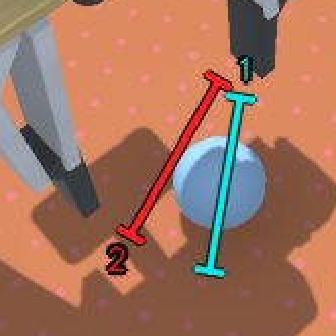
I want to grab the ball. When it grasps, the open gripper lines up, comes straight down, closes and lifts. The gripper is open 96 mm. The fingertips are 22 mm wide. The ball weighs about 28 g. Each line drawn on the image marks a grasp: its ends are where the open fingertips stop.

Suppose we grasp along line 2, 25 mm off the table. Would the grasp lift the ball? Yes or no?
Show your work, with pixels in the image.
Open fingertips: [130, 235] and [218, 81]
Way in: clear.
The fingers overlap it by 14 mm from their tips.
They only catch its edge, so the first finger pushes it aside.
Answer: No
